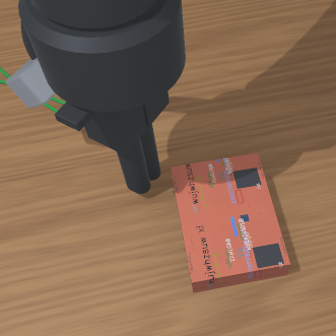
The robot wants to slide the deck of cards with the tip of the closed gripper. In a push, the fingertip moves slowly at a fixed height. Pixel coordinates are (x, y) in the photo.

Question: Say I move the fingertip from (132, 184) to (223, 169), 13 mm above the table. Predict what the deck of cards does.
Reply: It slides, and turns clockwise by about 40° (seen from above).
